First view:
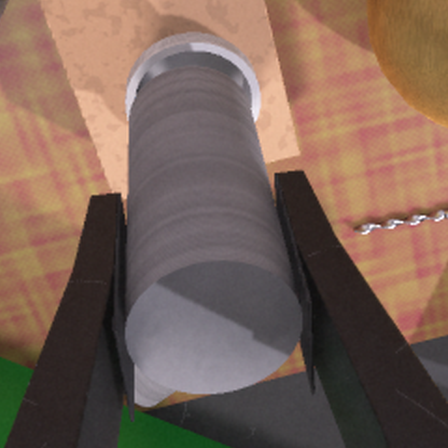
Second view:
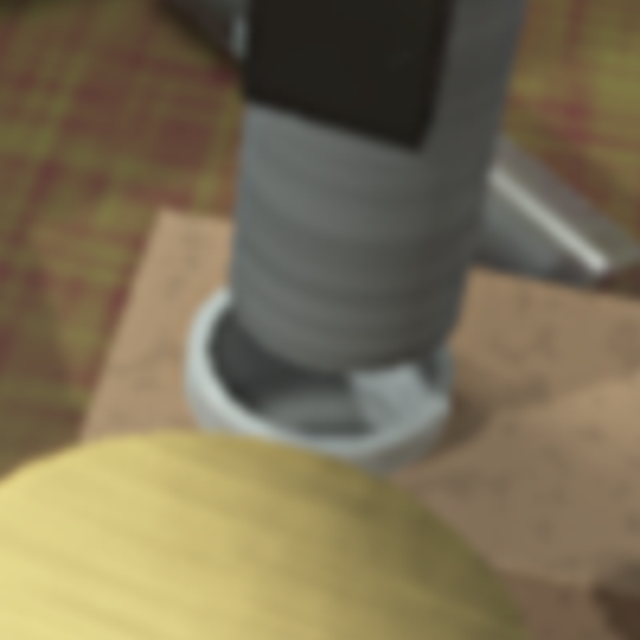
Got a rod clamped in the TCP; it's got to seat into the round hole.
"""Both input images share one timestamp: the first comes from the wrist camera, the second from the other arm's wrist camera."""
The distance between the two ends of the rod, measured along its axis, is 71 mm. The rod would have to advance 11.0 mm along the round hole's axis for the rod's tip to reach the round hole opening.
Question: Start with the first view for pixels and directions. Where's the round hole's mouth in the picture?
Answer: (193, 103)
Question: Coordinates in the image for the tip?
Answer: (191, 120)
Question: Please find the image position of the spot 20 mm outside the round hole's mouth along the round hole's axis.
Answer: (198, 144)
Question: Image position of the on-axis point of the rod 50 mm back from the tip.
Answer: (205, 250)
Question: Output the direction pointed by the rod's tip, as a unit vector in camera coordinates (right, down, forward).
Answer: [-0.13, -0.46, 0.88]
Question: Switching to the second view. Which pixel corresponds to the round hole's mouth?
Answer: (321, 354)
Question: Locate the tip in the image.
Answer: (344, 290)
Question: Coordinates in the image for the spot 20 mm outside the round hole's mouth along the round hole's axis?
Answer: (339, 239)
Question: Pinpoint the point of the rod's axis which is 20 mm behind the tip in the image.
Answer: (364, 169)
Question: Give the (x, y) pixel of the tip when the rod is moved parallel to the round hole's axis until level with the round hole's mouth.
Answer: (334, 351)
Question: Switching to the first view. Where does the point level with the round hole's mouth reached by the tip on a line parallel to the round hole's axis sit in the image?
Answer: (188, 99)
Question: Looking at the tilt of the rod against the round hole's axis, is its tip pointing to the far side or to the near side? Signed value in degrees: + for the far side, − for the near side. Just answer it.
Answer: 0.0
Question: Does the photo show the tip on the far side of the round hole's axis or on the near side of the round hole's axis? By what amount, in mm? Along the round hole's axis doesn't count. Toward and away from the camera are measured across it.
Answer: Near side, 1.4 mm
